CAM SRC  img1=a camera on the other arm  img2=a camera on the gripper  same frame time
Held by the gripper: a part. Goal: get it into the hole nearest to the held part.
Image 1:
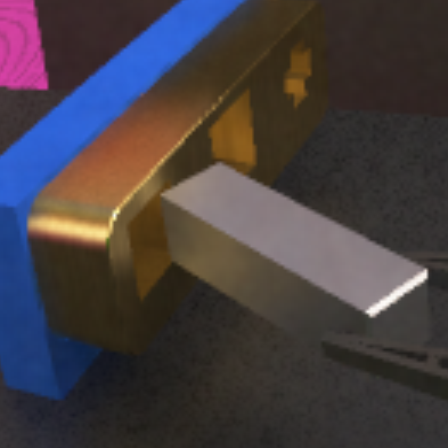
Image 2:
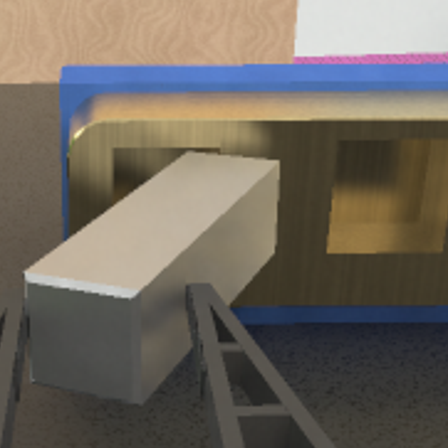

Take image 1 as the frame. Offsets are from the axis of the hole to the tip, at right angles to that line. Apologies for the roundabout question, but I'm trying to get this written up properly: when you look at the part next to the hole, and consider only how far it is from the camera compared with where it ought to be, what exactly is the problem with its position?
It's too far from the camera
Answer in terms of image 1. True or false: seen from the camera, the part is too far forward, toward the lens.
False
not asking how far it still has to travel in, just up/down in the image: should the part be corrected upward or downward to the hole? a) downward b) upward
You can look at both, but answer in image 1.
a
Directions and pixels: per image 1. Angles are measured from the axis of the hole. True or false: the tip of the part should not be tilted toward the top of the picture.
True
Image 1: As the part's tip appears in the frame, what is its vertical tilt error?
Tip tilted up
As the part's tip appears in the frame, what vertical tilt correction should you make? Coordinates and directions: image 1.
Tip tilted down
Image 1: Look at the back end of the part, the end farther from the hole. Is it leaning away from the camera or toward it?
Toward it
